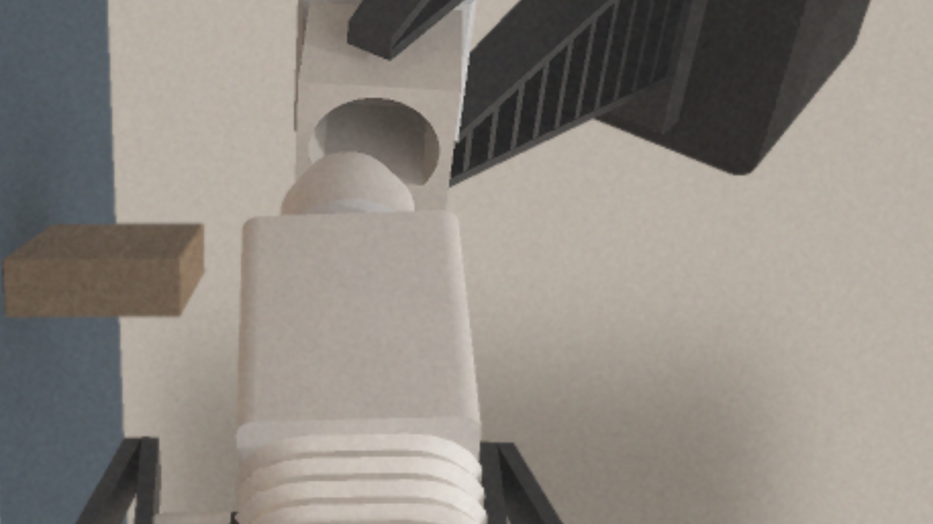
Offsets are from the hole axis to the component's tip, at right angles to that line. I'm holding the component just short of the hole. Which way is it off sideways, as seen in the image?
Left.
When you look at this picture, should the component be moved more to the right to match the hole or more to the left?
right
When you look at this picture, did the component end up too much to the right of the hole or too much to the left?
left
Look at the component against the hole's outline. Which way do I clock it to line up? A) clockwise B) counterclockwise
A
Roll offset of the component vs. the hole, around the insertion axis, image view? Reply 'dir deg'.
ccw 3.4
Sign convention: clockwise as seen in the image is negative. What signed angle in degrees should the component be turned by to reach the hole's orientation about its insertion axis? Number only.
-3.4
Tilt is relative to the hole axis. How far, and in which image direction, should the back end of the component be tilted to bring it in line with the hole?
5.2° to the left
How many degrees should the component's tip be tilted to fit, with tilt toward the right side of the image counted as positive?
5.2°
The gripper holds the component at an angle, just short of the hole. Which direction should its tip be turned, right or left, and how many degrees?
Right, 5.2 degrees
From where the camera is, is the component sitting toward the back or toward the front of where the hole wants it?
front
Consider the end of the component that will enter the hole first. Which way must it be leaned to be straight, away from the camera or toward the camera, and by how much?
Away from the camera, 1.9°
